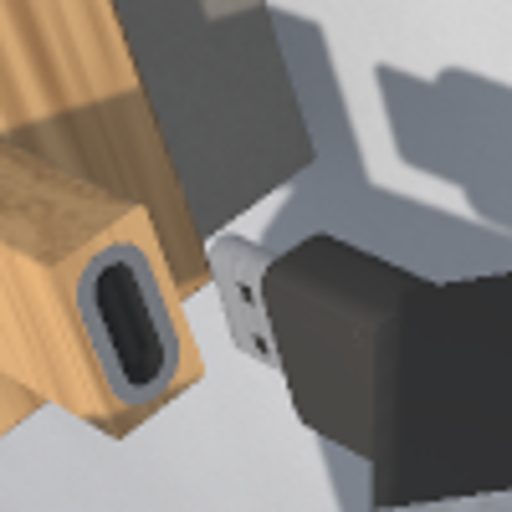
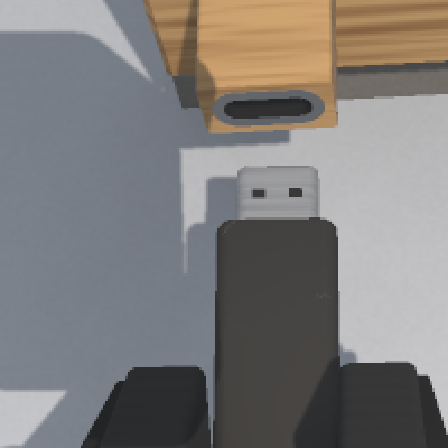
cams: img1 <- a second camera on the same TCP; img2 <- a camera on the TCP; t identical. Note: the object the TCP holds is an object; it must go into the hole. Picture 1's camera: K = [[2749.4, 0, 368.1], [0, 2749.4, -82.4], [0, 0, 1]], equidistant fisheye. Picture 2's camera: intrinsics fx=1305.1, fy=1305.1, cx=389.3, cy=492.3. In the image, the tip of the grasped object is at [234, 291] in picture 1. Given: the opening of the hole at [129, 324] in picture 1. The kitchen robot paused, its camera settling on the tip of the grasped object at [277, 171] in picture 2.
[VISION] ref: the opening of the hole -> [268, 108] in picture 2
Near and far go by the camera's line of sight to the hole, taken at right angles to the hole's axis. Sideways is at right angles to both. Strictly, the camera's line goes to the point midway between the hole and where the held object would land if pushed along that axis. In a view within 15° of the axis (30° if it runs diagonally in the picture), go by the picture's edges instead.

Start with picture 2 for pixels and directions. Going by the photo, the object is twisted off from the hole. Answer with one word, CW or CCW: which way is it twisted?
CW
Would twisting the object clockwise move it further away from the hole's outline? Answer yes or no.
Yes
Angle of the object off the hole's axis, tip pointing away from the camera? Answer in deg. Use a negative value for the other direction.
0.0
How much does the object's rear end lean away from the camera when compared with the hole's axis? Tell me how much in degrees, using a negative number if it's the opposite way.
0.0
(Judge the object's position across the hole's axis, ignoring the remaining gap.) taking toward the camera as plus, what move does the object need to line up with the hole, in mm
+5.3 mm
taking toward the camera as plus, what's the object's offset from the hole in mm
-5.3 mm
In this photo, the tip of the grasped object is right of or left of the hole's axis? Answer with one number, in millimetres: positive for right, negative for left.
1.0
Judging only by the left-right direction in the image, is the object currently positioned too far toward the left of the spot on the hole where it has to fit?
No
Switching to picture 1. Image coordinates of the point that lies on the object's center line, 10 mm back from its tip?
[344, 345]
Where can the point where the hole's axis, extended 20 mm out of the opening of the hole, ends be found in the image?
[349, 442]
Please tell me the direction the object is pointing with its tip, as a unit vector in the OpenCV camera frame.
[-0.66, -0.21, 0.73]
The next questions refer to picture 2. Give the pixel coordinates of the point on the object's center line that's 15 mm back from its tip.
[277, 303]
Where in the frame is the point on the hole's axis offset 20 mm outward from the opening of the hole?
[267, 288]
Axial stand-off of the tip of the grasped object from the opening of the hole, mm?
3.8 mm
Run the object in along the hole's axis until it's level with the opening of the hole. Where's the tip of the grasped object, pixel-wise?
[277, 139]
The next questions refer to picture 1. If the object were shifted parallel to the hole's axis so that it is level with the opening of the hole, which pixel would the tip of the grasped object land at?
[195, 271]
